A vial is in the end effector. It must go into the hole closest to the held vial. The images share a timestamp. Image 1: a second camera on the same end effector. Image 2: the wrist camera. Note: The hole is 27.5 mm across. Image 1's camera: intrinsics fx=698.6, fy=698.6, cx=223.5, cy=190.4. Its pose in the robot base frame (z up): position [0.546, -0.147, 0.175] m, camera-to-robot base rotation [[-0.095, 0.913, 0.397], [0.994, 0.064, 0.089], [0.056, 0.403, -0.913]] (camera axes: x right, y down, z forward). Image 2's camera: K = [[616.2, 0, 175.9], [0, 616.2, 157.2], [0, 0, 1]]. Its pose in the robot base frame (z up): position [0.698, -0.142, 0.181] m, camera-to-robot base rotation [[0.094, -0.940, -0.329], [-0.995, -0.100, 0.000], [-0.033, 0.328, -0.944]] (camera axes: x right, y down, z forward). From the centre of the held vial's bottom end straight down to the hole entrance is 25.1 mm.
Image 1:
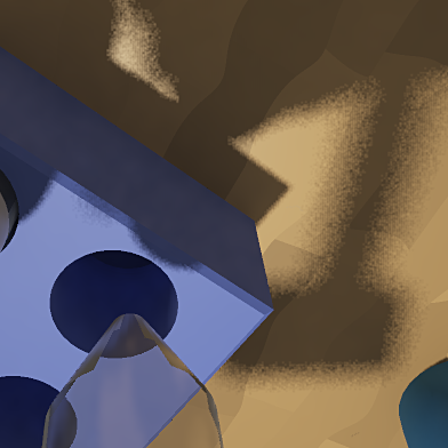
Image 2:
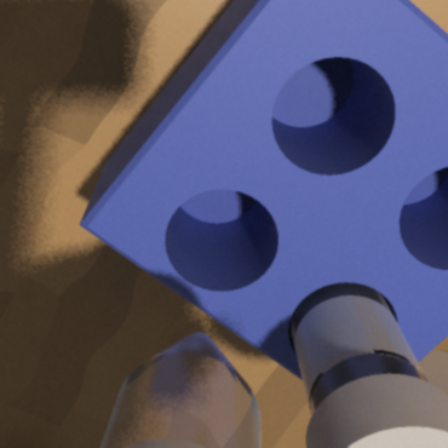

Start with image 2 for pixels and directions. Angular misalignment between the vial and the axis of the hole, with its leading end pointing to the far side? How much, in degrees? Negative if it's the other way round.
+5
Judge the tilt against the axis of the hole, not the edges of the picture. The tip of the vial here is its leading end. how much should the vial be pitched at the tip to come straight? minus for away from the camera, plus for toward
+5°
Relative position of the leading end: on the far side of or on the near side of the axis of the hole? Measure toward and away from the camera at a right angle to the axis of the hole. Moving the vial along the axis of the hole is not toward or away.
Far side
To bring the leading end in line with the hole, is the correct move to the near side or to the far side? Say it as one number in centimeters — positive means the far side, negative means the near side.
-1.14
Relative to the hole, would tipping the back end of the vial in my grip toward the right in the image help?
Yes
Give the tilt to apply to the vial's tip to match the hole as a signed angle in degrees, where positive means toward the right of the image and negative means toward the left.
-5°
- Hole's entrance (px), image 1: [114, 306]
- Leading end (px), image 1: [129, 327]
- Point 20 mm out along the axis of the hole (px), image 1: [105, 364]
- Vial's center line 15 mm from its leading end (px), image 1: [131, 388]
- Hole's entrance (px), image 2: [221, 241]
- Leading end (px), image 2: [198, 345]
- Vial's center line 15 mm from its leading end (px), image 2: [191, 389]
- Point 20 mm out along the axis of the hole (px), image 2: [225, 285]
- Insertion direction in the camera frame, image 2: [0.03, -0.33, 0.94]
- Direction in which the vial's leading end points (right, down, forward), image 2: [0.12, -0.25, 0.96]
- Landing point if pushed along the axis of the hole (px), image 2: [198, 283]
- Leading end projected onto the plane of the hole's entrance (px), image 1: [137, 258]
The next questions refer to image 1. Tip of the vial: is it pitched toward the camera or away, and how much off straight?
Toward, 4°
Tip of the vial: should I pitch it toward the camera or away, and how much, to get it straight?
Away, 4°
